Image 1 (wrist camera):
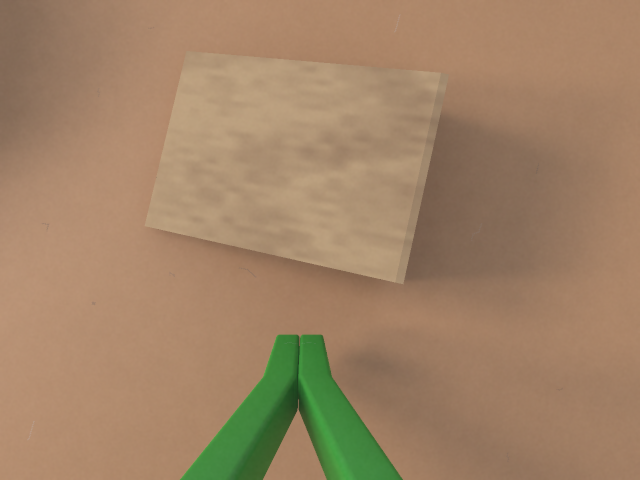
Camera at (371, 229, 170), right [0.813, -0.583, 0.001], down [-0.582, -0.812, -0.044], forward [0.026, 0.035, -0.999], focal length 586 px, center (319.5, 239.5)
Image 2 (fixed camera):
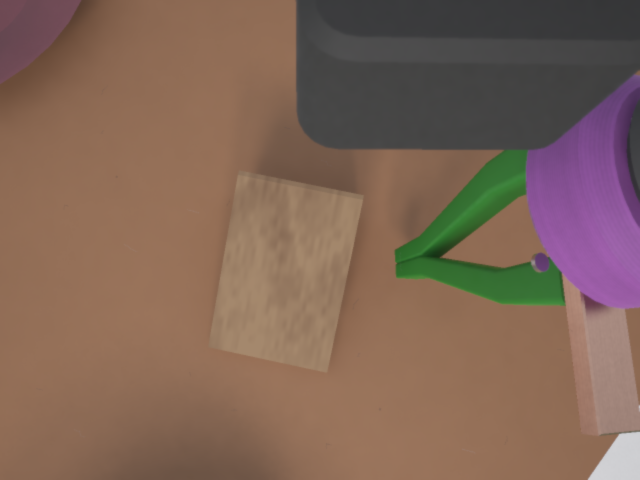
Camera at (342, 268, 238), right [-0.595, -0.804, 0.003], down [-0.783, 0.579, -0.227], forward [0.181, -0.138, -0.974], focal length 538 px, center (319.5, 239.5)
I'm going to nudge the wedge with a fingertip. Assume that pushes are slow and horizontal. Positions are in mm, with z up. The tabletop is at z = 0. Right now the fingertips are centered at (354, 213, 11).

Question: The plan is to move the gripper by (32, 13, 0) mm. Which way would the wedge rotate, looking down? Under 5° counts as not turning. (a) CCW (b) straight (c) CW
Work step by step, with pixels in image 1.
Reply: The push goes from (300, 352) to (369, 243).
In image 1, it goes mostly up.
The center of mass is at (320, 168).
The push's line passes right of the center of mass.
Pushing up, right of the center of mass, turns it counterclockwise.
Answer: a

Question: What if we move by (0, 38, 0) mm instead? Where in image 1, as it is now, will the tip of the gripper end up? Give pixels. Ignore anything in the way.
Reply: (219, 239)
